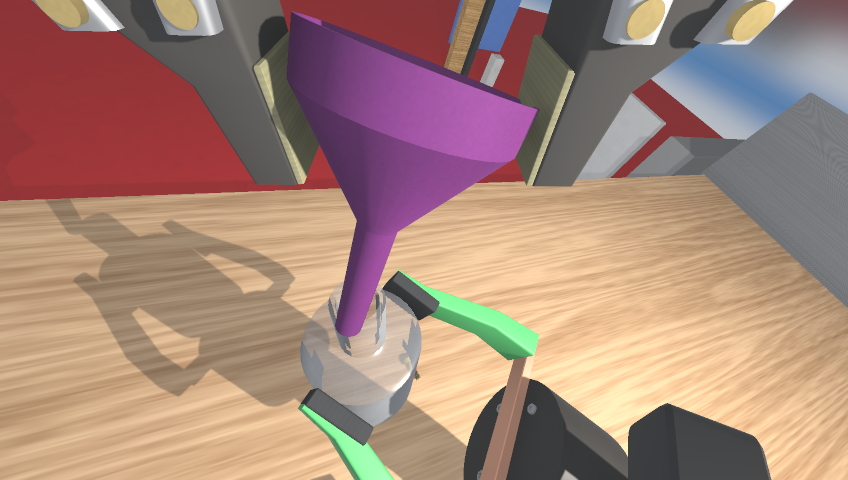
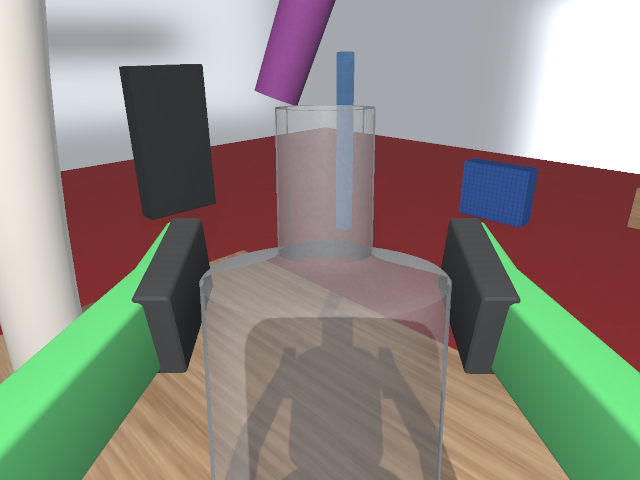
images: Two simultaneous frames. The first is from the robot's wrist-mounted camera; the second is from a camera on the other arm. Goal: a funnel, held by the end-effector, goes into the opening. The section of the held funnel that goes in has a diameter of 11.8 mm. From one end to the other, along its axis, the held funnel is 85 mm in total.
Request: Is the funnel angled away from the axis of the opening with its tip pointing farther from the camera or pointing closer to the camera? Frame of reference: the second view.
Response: farther
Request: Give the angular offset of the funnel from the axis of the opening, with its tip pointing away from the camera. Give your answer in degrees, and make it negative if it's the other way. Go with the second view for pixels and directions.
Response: 6
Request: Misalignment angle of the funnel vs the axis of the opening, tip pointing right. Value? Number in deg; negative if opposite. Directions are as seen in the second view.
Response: -20
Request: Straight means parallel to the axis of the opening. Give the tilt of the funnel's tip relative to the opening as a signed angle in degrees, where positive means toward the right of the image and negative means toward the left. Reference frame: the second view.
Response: -20°
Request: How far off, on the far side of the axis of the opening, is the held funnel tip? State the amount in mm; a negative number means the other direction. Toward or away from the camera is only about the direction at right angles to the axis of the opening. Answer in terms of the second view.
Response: -3.0
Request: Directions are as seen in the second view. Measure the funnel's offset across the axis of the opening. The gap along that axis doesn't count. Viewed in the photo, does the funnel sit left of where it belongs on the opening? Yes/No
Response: Yes
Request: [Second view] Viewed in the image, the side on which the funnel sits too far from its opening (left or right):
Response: Left
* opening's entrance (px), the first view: (357, 301)
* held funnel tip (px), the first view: (348, 325)
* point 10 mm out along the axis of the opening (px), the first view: (355, 287)
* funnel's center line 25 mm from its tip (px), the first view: (363, 274)
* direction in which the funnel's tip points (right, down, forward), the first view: [-0.32, 0.79, 0.52]
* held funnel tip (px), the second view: (276, 98)
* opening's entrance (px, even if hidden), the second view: (325, 108)
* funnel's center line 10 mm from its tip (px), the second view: (291, 50)
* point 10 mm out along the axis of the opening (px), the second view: (325, 59)
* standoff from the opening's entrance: 1.8 mm
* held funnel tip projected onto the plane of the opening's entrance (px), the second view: (276, 107)
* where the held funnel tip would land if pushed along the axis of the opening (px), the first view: (349, 327)
